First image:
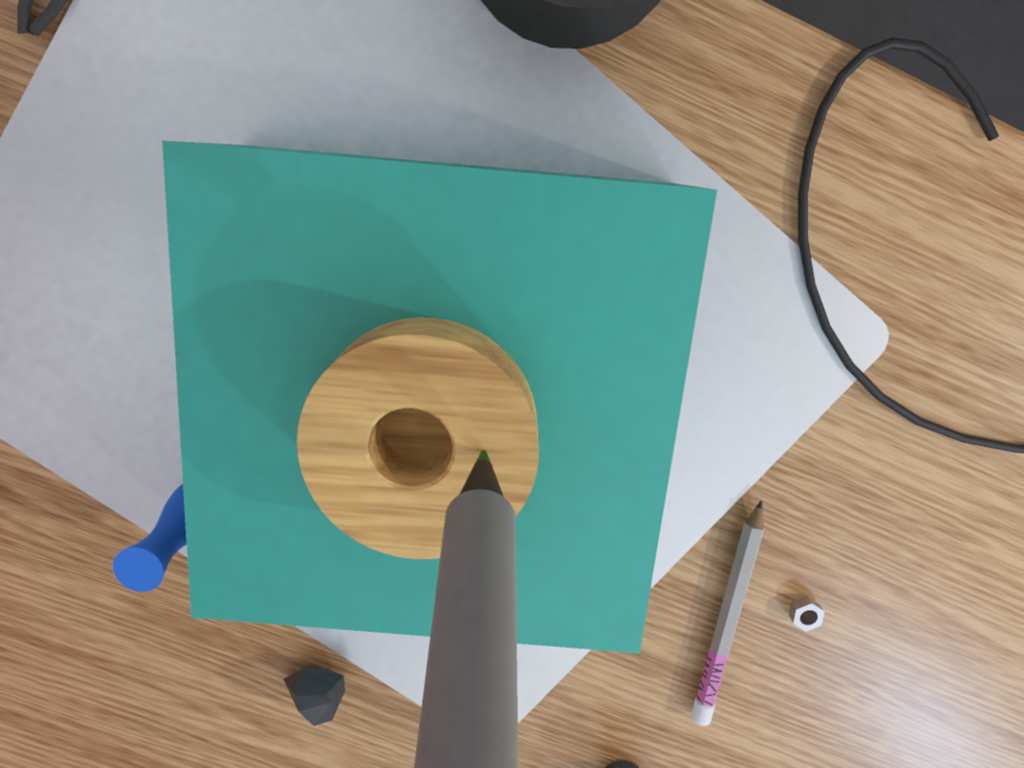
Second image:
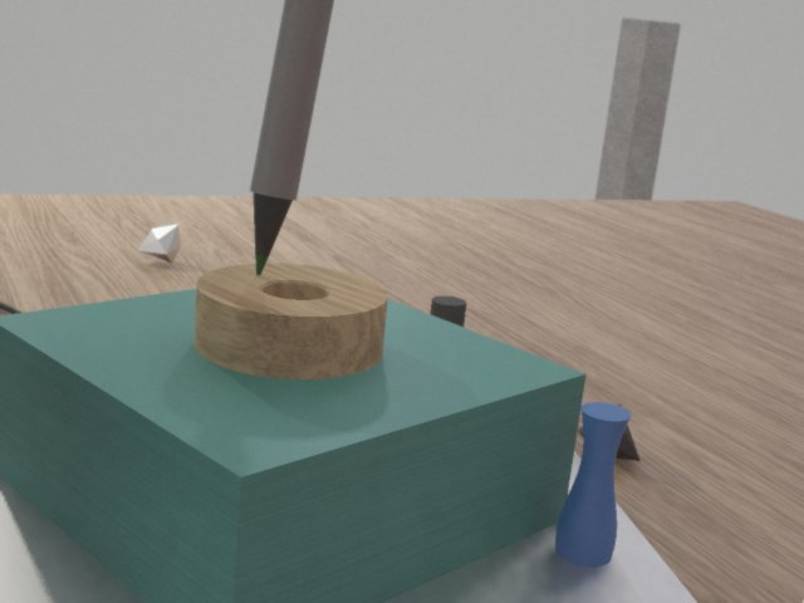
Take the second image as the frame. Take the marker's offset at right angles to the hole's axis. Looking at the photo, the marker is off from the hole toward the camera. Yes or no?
No
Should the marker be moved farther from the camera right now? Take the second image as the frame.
No
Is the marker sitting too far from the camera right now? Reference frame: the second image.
Yes
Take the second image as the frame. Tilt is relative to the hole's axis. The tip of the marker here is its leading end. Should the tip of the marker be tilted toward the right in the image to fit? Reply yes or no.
yes
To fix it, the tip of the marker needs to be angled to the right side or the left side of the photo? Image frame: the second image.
It needs to be angled to the right side.
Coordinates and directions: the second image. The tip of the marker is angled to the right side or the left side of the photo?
It is angled to the left side.
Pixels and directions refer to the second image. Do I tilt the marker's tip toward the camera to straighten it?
No.
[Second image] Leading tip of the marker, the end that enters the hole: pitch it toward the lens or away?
Away
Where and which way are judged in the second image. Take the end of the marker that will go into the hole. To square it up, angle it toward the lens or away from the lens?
Away from the lens
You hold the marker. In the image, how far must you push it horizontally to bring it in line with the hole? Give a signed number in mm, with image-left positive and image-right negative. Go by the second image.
-14.8 mm
